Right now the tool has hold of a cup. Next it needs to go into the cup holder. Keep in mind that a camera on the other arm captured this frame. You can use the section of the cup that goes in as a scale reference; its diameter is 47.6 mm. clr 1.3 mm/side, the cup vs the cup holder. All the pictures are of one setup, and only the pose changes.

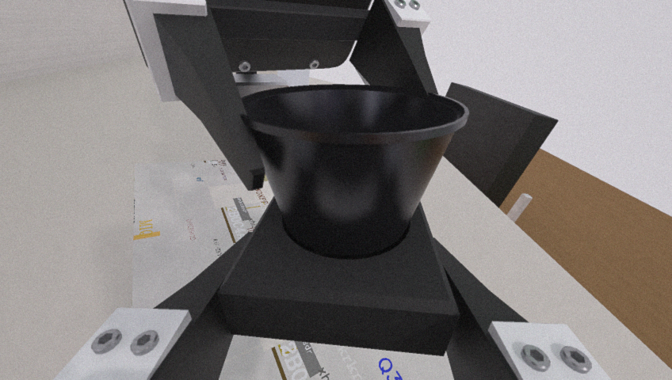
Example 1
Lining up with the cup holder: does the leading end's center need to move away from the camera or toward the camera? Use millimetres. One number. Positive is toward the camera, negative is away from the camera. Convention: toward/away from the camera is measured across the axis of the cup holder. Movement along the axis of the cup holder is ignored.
0
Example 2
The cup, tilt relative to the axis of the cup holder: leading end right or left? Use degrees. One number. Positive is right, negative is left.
0
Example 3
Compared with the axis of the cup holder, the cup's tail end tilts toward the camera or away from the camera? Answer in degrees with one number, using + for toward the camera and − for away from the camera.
0
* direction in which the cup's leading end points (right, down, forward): [-0.01, 0.87, 0.49]

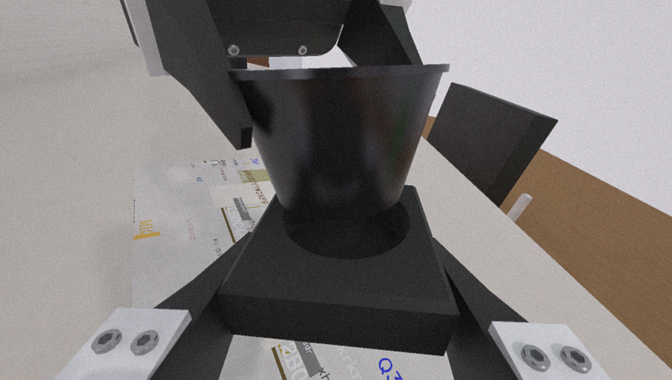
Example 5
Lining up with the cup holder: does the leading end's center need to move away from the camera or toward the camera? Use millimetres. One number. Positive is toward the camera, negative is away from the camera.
4
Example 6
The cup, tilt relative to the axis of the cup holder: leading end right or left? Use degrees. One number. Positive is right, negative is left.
3
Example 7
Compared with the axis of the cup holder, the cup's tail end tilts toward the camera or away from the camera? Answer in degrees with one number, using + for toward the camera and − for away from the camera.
-5
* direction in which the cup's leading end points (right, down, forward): [0.03, 0.91, 0.42]

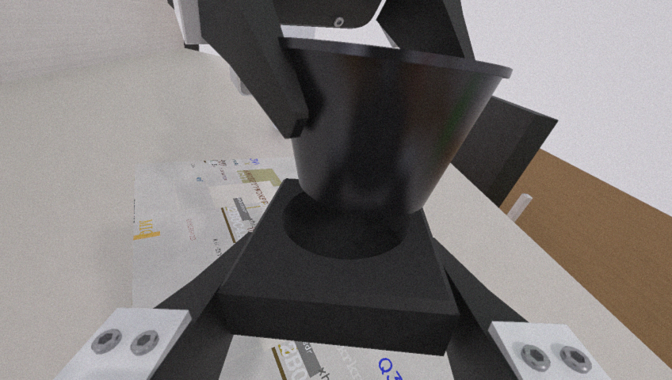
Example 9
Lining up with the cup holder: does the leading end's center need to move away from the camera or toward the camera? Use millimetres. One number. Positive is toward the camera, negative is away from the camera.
2
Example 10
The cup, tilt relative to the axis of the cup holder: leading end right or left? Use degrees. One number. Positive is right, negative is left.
-6
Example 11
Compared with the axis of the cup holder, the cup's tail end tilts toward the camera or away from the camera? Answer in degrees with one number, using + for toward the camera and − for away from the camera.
-4
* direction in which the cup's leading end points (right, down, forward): [-0.12, 0.89, 0.43]

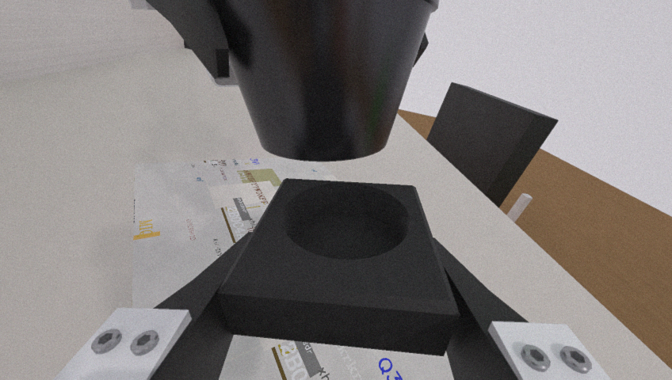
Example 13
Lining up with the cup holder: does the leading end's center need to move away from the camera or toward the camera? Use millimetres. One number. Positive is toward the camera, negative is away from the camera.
12
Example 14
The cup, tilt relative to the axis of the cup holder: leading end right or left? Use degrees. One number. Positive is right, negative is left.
0
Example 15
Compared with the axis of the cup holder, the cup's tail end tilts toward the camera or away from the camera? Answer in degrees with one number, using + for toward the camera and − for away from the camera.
-2
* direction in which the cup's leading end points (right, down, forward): [-0.01, 0.89, 0.46]

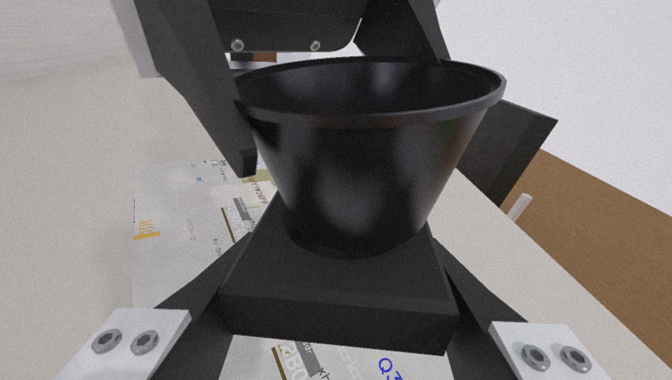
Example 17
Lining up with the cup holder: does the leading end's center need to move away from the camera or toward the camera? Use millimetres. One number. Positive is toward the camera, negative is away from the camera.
-6
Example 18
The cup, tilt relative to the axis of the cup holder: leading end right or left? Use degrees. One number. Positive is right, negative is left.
3
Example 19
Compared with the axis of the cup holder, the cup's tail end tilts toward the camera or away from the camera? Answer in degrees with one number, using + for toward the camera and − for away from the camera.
5
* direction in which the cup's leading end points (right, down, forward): [0.04, 0.83, 0.56]

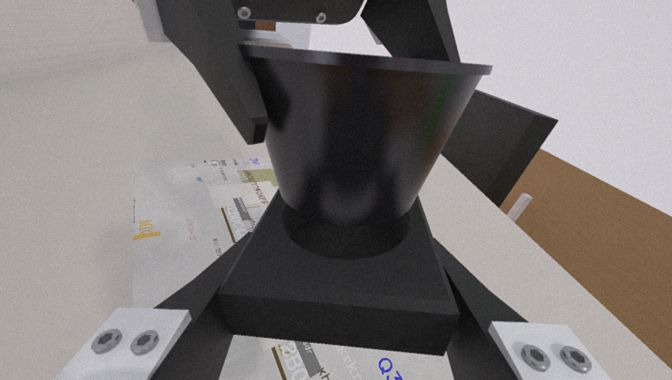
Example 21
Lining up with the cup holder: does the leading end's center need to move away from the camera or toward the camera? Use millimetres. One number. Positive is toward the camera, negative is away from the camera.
-2
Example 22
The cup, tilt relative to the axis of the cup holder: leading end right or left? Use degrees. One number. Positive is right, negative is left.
-3
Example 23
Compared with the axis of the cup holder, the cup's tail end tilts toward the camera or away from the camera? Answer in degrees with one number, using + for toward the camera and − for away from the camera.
-2
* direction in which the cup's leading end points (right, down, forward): [-0.07, 0.88, 0.46]

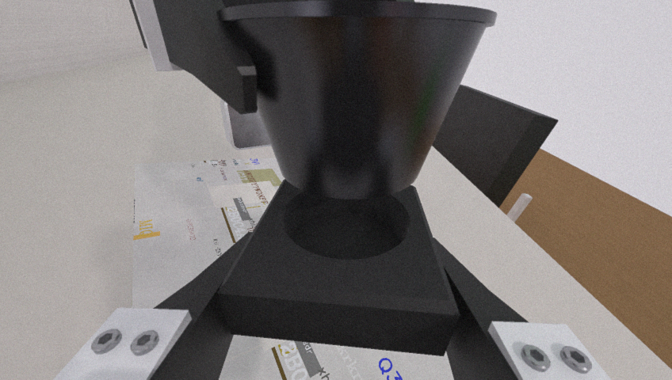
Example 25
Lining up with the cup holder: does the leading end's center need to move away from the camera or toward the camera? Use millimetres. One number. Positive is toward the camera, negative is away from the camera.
-1
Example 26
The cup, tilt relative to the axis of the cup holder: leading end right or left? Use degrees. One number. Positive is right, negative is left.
0
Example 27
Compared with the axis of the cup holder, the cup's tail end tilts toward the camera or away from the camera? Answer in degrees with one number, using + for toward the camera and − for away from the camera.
0
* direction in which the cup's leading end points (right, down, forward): [-0.01, 0.87, 0.49]
